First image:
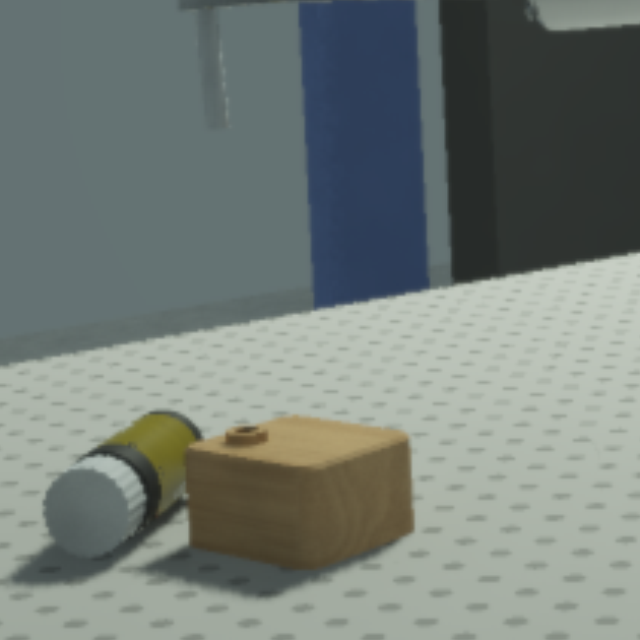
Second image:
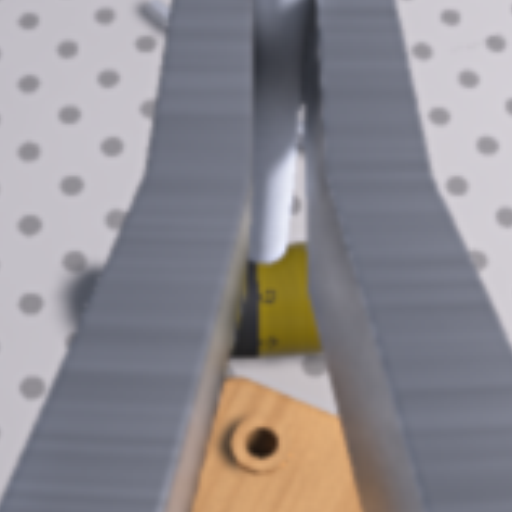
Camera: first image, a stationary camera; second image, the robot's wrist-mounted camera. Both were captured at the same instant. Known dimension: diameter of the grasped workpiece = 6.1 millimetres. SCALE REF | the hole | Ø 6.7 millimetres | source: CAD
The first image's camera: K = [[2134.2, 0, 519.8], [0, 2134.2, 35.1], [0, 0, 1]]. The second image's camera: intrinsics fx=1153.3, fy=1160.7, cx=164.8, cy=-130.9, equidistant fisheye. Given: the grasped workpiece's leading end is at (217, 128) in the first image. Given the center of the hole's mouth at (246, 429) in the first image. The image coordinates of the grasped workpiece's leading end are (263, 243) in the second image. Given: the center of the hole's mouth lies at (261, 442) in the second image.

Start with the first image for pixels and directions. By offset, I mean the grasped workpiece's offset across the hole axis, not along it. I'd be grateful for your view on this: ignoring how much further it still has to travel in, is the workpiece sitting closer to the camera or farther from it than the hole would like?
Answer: closer
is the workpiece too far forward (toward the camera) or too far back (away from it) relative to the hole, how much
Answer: too far forward, 2 mm
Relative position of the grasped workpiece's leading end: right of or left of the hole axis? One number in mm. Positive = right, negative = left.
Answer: -3
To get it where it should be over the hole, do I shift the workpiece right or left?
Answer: right
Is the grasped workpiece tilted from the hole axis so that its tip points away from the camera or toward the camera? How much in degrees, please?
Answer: 0.9° toward
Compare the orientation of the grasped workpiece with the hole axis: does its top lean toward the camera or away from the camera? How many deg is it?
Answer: 0.9° away
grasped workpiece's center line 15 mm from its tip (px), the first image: (212, 72)
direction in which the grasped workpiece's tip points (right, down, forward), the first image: [0.10, 0.99, 0.05]
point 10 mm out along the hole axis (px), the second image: (264, 427)
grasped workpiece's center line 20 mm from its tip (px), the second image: (269, 158)
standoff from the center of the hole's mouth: 81 mm
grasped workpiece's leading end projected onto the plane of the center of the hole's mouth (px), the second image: (243, 432)
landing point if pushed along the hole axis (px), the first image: (234, 432)
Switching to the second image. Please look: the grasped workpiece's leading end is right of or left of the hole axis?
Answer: left
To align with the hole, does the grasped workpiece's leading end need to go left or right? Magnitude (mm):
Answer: 4 mm right
